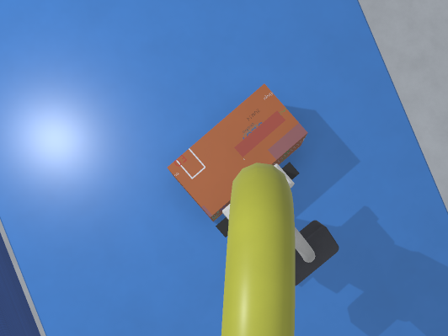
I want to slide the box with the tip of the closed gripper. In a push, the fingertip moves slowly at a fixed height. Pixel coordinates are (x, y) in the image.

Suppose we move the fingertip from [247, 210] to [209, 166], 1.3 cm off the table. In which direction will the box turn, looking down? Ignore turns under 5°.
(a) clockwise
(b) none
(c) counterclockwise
a
